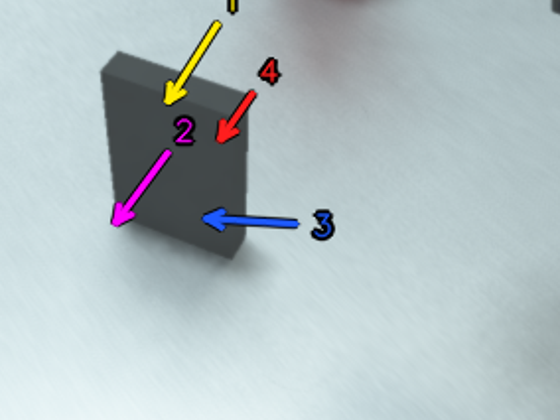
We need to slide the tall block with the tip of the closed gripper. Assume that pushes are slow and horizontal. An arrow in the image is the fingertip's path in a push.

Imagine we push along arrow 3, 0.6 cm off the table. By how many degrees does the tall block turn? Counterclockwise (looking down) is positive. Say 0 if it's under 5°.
-16
